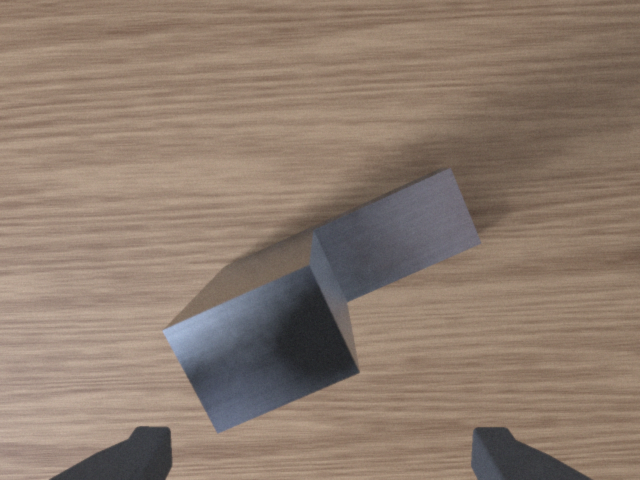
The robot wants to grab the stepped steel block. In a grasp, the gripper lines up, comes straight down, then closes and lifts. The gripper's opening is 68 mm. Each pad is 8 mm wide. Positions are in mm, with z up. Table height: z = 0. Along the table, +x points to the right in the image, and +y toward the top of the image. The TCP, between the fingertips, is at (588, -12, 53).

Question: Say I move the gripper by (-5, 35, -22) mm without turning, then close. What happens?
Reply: It's held firmly, and lifts cleanly.
